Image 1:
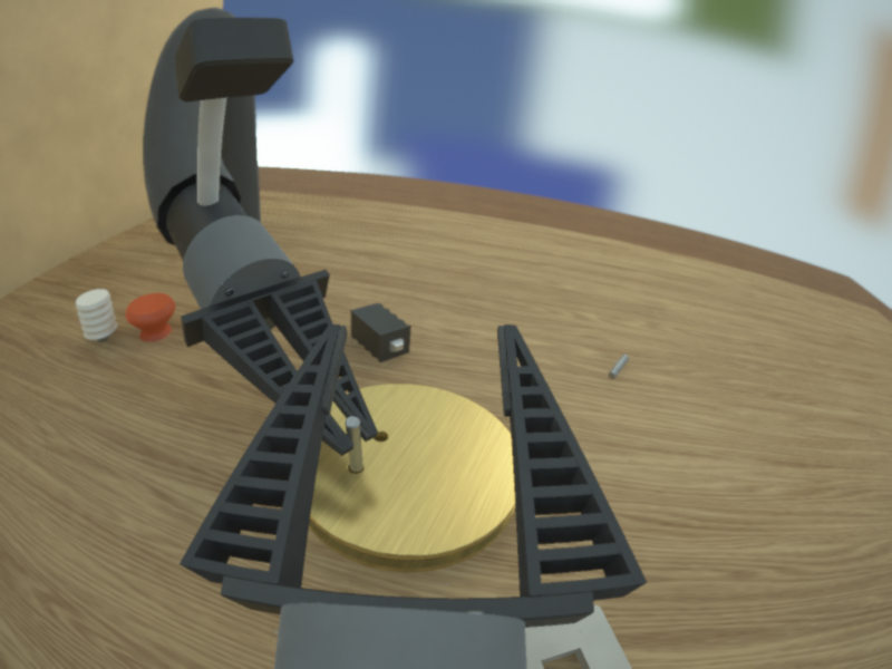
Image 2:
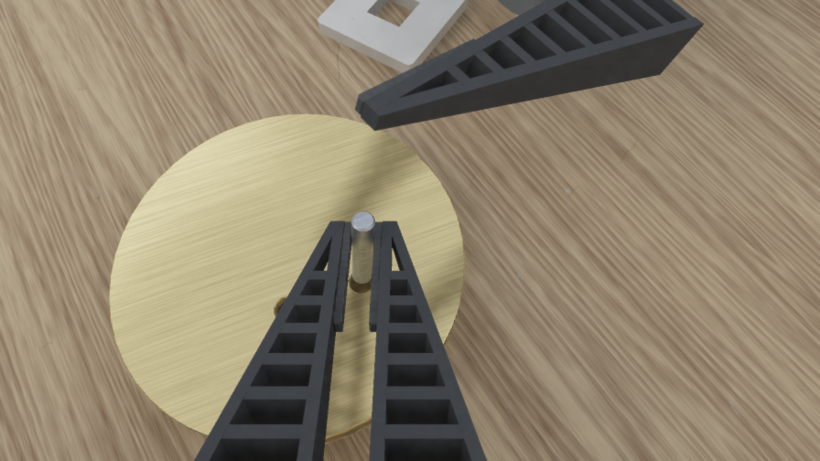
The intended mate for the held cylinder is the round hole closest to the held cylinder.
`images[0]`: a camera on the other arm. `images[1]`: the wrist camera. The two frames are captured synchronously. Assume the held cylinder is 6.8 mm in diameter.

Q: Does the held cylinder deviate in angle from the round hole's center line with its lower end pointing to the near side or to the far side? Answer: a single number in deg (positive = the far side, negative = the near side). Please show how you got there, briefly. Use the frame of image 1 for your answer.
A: If it were straight, the held cylinder would be seen about 42° from end-on
It's seen about 34° from end-on
Its back end leans 42 - 34 = 8° to the near side, so its lower end points to the far side
=> +8
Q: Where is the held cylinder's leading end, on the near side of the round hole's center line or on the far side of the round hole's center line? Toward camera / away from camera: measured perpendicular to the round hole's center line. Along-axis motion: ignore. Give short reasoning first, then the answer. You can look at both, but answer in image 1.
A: Image 1: lower end at (356, 466), round hole at (355, 467)
Image 2: lower end at (362, 275), round hole at (361, 281)
Let g be the gap along the axis, d the offset away from image 1's camera, and s the offset to the right in image 1
s ≈ 0.5 mm
In image 1 it looks 0.3 mm out along the axis: 0.67 g + 0.74 d = 0.3
In image 2 it looks 1.9 mm out along the axis: 0.35 g - 0.55 d + 0.76 s = 1.9
Solving: g = 2.1 mm, d = -1.5 mm
=> Near side
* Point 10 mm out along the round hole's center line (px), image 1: (355, 453)
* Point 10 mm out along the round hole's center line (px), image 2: (358, 271)
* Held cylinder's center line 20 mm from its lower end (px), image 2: (362, 247)
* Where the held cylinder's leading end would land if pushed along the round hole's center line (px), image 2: (362, 277)
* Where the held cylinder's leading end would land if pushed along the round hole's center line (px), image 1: (356, 469)
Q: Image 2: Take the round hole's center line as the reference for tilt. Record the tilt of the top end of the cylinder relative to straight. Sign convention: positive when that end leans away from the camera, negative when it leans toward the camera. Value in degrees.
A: 4°
